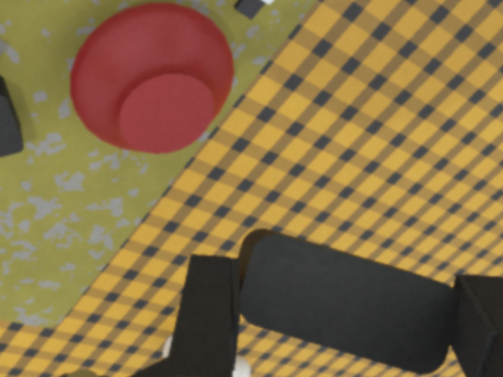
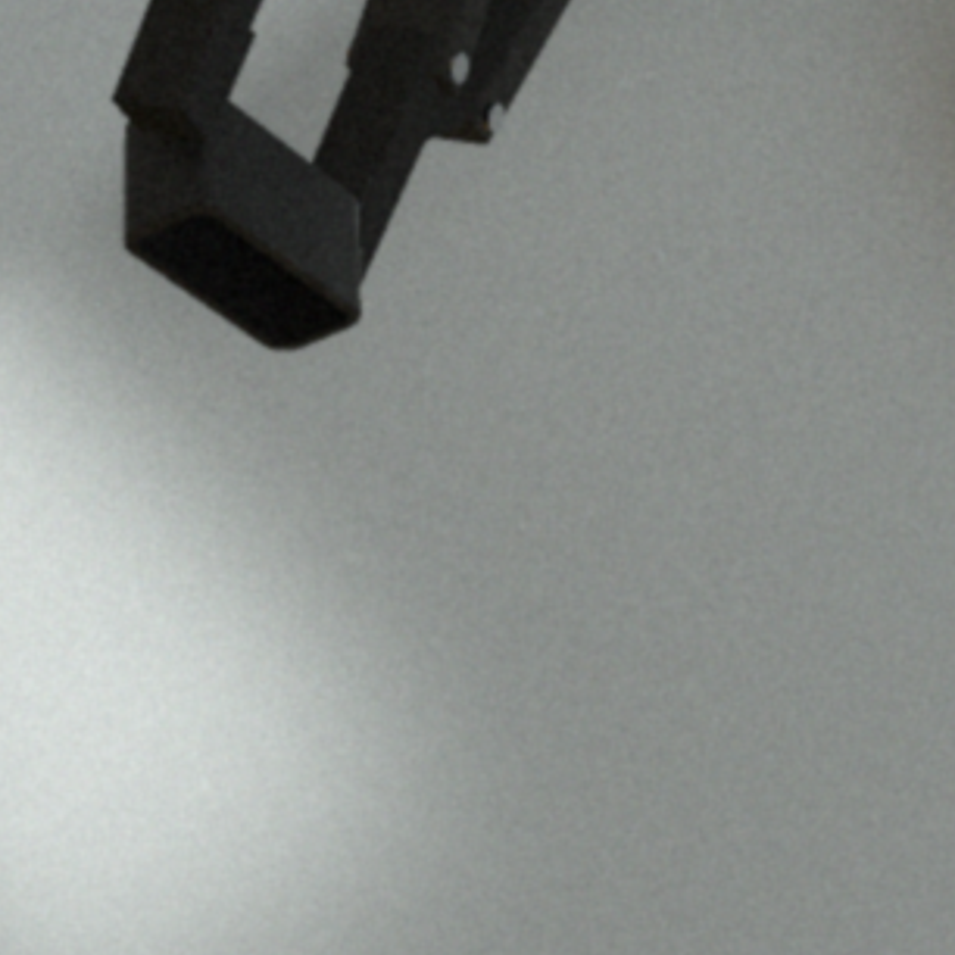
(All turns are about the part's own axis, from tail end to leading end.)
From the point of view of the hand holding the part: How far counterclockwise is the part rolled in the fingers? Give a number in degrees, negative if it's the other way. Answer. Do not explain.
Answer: -12
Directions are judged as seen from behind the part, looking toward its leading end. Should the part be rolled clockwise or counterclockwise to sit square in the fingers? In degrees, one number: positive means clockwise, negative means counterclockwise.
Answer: -12
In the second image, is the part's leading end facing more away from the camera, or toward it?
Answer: Toward
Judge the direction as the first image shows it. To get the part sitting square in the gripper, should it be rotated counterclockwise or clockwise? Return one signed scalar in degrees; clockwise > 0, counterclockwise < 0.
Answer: -12
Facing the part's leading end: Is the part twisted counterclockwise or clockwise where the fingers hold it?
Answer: Counterclockwise
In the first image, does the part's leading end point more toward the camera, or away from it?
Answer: Away
